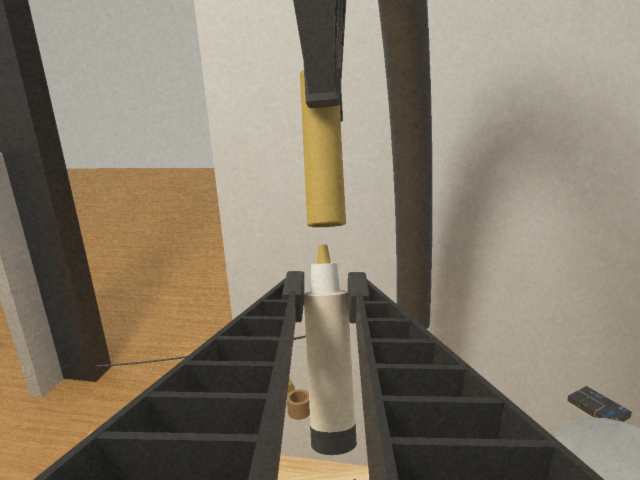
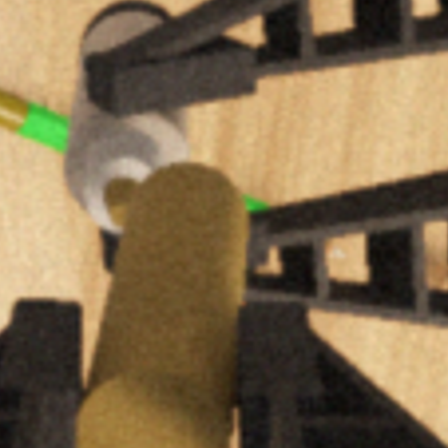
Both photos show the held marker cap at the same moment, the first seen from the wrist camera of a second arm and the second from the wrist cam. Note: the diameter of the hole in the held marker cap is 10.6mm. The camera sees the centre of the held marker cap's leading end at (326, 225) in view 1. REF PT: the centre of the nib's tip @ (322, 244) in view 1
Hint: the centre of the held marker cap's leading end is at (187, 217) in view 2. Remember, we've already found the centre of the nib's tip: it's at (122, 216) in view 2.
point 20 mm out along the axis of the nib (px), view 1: (319, 187)
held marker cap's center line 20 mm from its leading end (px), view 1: (323, 166)
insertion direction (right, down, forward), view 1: [0.05, 1.00, -0.03]
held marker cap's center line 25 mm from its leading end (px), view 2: (173, 309)
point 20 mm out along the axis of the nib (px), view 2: (118, 285)
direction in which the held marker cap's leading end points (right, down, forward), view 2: [0.10, -0.32, 0.94]
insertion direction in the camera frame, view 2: [0.03, -0.32, 0.95]
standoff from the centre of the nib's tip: 6.3 mm
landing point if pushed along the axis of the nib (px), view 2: (187, 197)
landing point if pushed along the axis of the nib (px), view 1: (327, 244)
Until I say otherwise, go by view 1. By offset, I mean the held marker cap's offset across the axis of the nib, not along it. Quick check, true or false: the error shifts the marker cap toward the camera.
True
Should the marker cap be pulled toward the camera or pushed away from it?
pushed
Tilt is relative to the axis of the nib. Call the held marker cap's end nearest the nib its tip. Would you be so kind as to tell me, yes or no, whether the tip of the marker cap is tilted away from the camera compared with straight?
No
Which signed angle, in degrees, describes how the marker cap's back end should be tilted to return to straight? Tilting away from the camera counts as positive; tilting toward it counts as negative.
-4°
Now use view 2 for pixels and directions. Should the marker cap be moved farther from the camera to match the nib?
Yes
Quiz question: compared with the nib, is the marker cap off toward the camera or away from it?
Toward it
